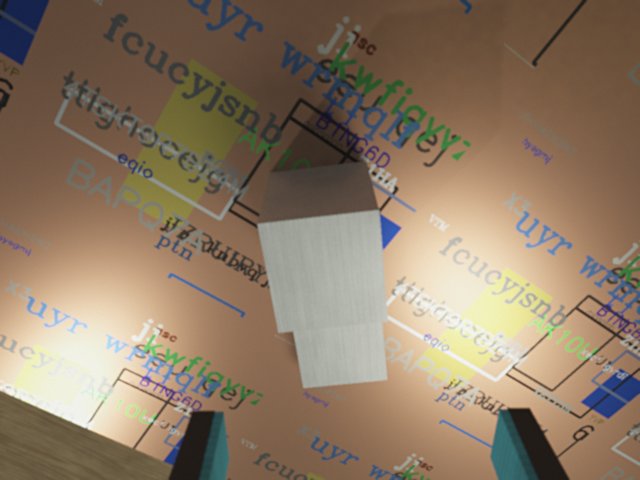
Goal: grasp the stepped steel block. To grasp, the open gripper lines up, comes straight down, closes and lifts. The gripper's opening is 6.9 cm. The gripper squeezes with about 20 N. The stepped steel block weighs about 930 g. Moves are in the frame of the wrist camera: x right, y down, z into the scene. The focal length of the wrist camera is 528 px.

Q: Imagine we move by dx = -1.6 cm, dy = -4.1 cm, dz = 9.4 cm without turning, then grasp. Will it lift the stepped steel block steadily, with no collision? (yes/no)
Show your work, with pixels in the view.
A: Open fingertips: (227, 261) and (385, 260)
Their height above the table: 0.5 cm
Way in: clear.
The fingers overlap it by 4.6 cm from their tips.
Width at the pads: 3.9 cm
Once gripped, the pads press on it head-on.
Weight: about 930 g
Center of mass: (328, 267), 0.5 cm horizontally from the middle of where it's gripped
The pads can hold that.
Answer: yes

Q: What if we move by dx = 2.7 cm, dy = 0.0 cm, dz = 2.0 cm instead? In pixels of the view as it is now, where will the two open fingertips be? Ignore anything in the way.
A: (329, 410) and (562, 408)
